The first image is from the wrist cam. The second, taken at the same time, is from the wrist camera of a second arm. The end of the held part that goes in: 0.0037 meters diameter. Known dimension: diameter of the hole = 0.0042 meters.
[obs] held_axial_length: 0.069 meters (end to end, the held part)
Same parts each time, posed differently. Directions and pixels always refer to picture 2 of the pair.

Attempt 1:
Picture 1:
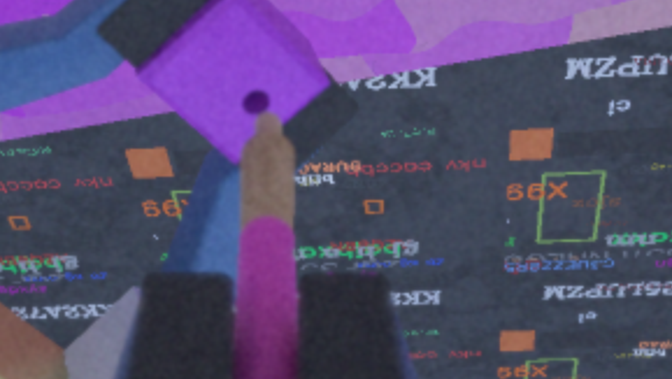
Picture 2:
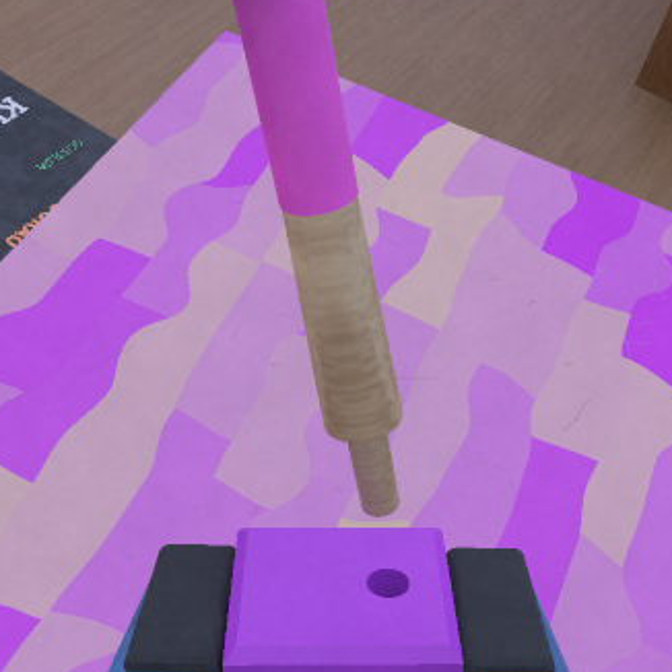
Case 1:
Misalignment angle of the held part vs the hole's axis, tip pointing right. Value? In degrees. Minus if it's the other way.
10

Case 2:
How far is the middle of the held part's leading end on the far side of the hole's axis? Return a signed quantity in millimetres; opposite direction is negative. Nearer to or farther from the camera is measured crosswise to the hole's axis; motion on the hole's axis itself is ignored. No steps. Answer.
1
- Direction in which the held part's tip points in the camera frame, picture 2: [0.16, 0.82, 0.55]

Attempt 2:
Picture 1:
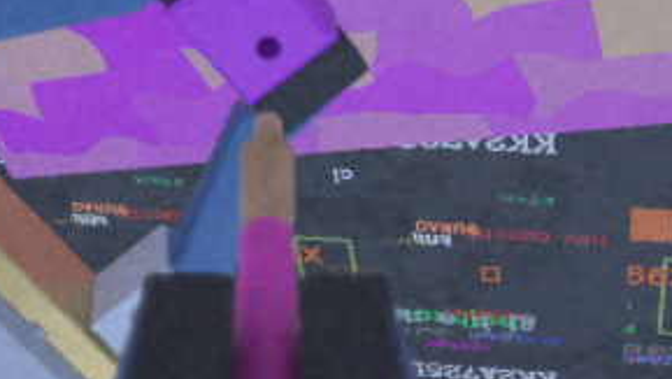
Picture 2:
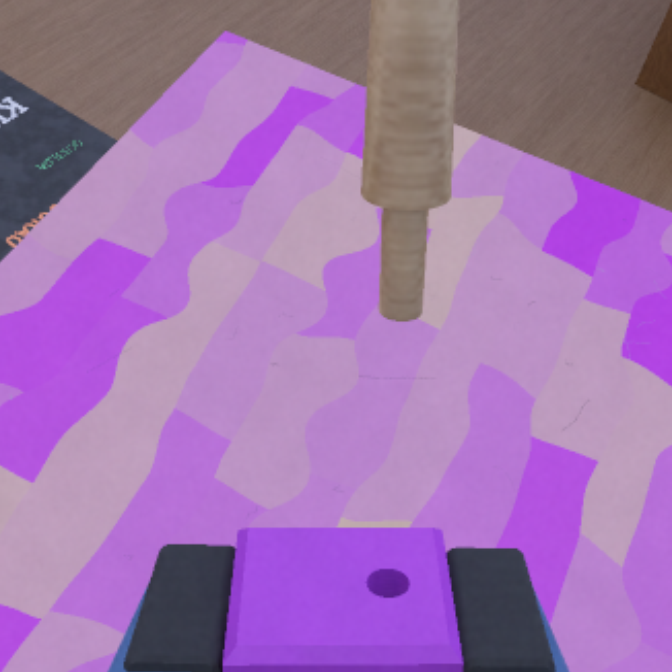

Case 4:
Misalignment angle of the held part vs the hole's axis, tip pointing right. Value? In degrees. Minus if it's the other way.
0

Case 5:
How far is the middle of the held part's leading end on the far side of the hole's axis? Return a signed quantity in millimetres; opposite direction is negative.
0
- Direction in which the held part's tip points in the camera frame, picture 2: [-0.02, 0.88, 0.47]
